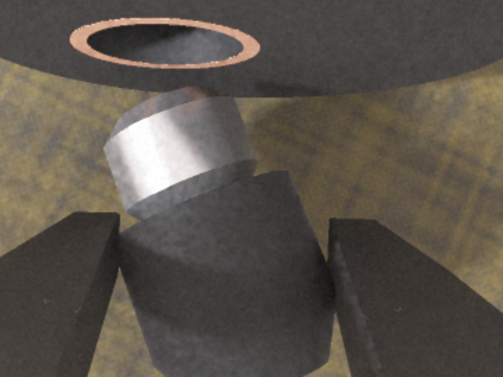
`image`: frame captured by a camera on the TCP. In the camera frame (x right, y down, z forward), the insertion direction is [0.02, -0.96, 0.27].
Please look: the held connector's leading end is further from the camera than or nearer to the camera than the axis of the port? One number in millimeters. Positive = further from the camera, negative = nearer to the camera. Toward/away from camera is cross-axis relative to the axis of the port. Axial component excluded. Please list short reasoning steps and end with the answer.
Tip at [162, 106], port at [165, 45]
Gap along the axis ≈ 4.7 mm
Pushed straight in, it lands at [164, 71]
Its miss has a component of 26.1 px further from the camera
Scale that way ≈ 1.96 px/mm
Offset = 26.1 / 1.96 = 13.3 mm
Answer: 13.3

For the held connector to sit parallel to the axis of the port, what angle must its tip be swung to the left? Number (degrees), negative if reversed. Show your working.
Tip at [162, 106]
30 mm back along its center line: [248, 332]
If it were straight, that would be at [151, 349]
The difference has a component of 95.4 px to the right
At about 8.25 px/mm, that's 95.4 / 8.25 = 11.6 mm
Its back end leans asin(11.6 / 30) = 23° that way, so its tip points to the left
Answer: -23

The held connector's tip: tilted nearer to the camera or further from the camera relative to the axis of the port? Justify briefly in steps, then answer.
If it were straight, the held connector would be seen about 79° from end-on
It's seen about 76° from end-on
Its back end leans 79 - 76 = 3° nearer to the camera, so its tip points further from the camera
Answer: Further
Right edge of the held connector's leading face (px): [207, 90]
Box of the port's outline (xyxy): [86, 23, 243, 64]
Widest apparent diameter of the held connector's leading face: 97 px
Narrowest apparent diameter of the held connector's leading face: 23 px
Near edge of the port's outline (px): [166, 23]
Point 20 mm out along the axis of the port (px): [157, 219]
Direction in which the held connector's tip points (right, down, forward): [-0.37, -0.89, 0.28]
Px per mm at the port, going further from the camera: 2.2
